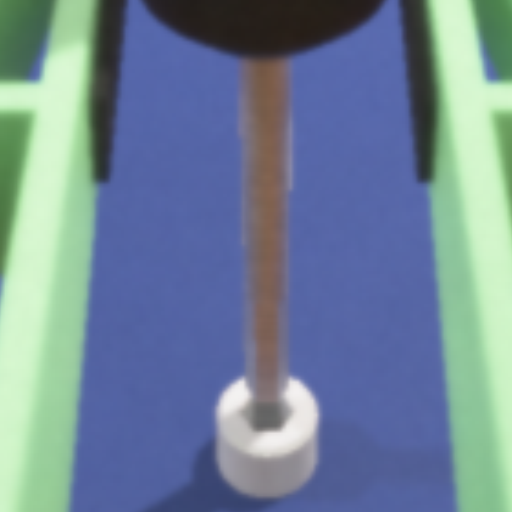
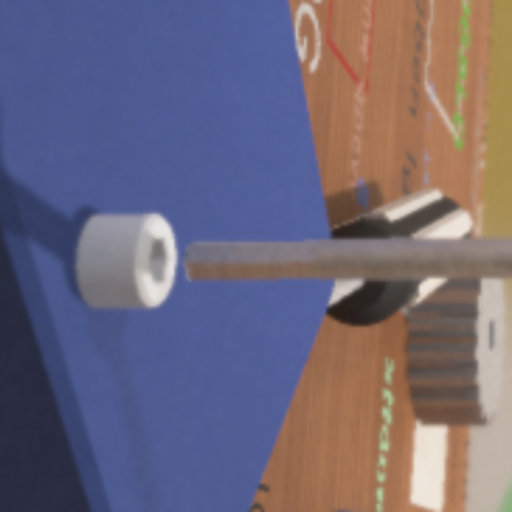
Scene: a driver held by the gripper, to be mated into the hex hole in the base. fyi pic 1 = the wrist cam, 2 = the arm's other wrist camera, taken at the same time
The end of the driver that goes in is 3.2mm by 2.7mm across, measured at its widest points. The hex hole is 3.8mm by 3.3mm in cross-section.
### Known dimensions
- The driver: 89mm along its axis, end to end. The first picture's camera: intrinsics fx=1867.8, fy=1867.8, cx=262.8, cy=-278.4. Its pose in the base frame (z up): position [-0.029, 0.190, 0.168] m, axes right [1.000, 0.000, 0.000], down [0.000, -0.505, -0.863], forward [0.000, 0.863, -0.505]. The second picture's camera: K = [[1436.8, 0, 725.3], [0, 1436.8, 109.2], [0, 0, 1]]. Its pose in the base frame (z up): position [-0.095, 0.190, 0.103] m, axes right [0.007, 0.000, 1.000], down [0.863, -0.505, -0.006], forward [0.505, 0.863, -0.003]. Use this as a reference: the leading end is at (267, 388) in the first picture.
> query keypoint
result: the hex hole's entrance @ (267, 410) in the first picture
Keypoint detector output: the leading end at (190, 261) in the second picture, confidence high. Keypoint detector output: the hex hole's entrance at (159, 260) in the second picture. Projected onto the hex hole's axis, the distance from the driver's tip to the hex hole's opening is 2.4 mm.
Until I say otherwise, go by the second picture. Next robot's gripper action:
It's lined up and straight, so slide it straight in.

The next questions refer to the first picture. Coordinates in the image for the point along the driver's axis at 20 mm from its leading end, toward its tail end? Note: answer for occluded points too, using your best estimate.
(265, 177)

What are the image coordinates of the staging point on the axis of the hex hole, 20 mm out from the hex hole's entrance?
(267, 204)

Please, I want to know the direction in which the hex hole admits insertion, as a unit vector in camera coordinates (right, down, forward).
[0.00, 0.86, 0.50]

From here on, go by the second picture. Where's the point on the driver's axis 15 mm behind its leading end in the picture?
(384, 259)

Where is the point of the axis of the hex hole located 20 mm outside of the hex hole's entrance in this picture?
(418, 259)

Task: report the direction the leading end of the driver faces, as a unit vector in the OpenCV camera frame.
[-1.00, 0.01, 0.01]

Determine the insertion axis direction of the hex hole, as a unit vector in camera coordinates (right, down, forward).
[-1.00, 0.01, 0.00]

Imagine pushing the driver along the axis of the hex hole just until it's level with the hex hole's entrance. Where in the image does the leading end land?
(159, 261)

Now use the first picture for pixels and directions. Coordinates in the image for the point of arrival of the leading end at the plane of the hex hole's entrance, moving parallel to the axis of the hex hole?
(267, 411)
